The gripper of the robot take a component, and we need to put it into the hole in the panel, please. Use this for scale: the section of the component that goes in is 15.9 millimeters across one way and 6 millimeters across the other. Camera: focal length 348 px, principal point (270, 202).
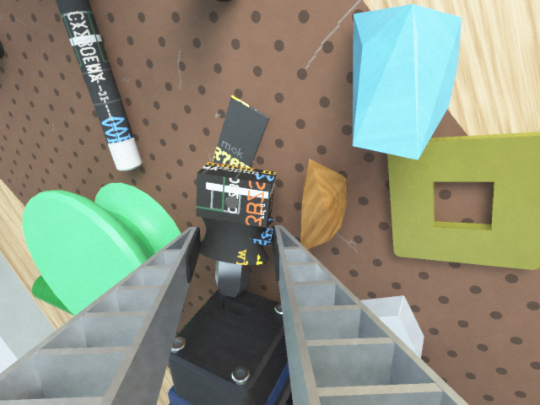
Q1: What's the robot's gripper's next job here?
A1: Tilt the component's back end 7° left and 4° to the near side, pivoting on its tip. Twist it 18° clockwise, as seen from its back end. Move the component 1.8 mm right and 1.1 mm to the near side. Then slide it straight in.
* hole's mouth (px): (234, 307)
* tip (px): (229, 293)
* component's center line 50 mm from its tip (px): (236, 193)
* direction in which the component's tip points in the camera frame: [-0.10, 0.91, 0.41]
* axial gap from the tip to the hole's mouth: 8.1 mm
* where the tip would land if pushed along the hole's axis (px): (230, 306)
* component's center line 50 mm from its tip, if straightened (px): (220, 197)
